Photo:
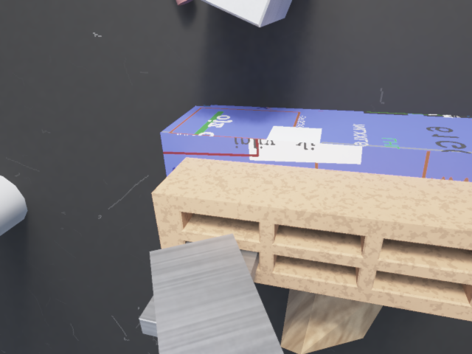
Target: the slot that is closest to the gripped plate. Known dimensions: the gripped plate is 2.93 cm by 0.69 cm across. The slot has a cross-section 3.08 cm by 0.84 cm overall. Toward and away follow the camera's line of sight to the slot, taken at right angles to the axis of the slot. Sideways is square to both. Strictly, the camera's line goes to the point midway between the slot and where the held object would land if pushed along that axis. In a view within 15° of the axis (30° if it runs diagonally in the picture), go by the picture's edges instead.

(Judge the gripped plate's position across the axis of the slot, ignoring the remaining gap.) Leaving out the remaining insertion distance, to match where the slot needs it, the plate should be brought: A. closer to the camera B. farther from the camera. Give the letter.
A
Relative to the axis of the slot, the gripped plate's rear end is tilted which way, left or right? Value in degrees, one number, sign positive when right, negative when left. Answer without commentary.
30
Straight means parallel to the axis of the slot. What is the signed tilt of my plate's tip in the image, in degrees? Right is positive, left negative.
-30°
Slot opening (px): [219, 226]
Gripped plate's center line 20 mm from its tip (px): [204, 293]
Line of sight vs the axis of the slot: 41°
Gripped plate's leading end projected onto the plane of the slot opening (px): [205, 228]
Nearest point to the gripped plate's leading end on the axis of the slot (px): [207, 248]
